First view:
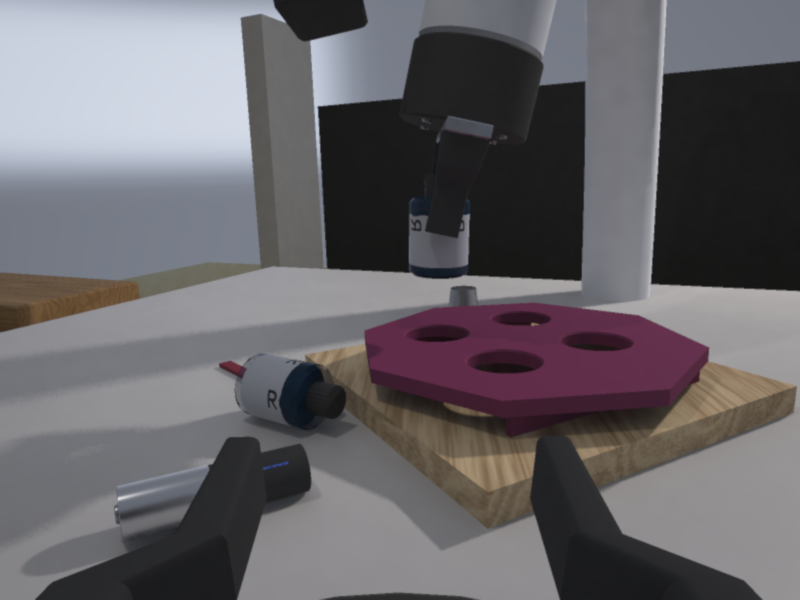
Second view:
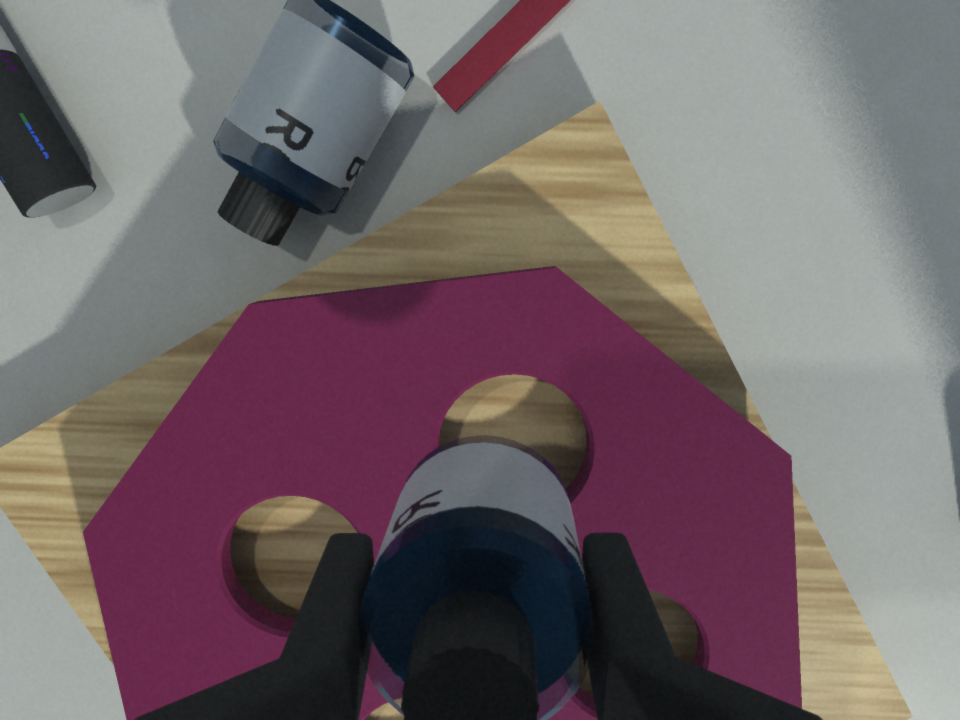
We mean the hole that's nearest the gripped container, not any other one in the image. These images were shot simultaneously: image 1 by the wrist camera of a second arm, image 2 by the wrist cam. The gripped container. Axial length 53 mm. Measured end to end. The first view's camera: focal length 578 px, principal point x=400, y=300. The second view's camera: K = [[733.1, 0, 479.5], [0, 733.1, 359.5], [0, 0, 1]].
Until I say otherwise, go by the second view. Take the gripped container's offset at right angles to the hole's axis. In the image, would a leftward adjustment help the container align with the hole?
No

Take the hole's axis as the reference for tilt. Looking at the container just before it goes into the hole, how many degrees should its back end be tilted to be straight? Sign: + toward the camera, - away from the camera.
+2°

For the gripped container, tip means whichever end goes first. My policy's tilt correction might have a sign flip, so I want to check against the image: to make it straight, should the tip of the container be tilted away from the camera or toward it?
The tip should be tilted away from the camera.

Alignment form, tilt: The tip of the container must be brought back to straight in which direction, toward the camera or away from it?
The tip must be brought back 2° away from the camera.

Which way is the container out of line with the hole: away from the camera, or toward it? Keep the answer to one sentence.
It is out of line away from the camera.

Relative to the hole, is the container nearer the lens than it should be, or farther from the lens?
Farther

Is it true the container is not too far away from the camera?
No
